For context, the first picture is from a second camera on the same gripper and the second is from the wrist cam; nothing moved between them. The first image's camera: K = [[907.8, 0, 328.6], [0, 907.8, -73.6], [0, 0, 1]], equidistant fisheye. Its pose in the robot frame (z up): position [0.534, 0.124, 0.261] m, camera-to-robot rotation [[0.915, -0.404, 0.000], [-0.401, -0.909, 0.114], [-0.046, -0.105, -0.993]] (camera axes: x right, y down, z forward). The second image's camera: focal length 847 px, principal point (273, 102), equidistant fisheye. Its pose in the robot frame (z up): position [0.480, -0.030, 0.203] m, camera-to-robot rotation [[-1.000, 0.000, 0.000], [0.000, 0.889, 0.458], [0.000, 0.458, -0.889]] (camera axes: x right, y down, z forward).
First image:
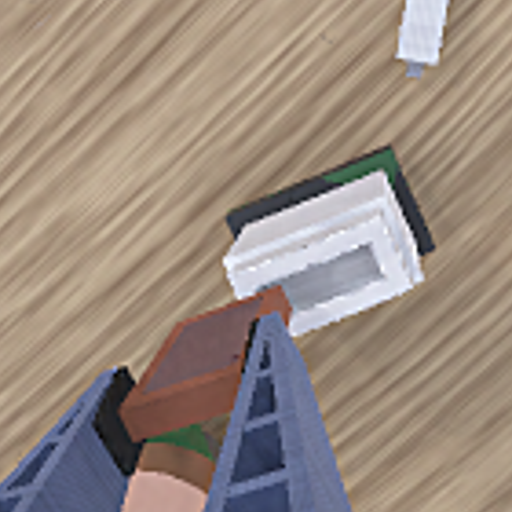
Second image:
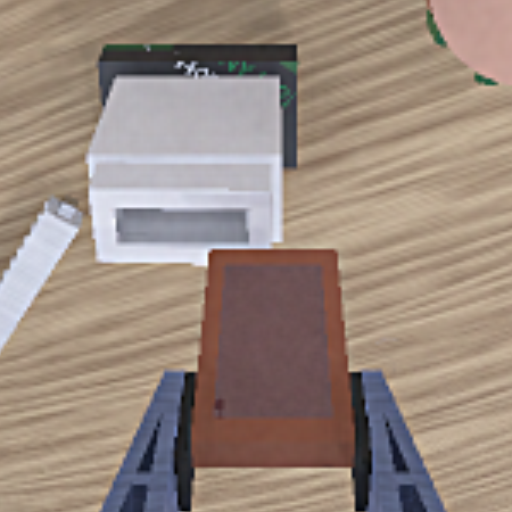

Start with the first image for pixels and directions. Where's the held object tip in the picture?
(233, 317)
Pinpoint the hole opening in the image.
(320, 284)
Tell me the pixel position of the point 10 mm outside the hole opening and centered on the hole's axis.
(317, 297)
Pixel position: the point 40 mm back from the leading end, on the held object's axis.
(201, 385)
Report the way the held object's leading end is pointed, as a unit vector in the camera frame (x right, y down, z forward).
[0.05, 0.10, 0.99]
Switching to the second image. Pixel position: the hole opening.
(181, 229)
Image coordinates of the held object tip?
(273, 262)
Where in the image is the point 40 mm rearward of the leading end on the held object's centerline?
(273, 410)
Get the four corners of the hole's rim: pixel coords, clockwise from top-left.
(113, 210), (247, 211), (248, 246), (117, 245)
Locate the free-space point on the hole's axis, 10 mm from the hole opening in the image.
(176, 258)
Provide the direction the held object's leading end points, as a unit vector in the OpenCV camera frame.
[0.00, -0.46, 0.89]
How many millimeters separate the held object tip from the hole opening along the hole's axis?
8 mm
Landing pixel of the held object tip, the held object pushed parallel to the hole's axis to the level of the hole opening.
(273, 238)
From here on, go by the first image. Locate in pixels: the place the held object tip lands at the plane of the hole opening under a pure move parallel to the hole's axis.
(239, 305)
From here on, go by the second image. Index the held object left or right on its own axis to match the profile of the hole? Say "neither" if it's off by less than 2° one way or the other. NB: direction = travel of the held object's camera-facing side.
neither
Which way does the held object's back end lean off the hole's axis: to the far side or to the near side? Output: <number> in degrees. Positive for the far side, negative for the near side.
0
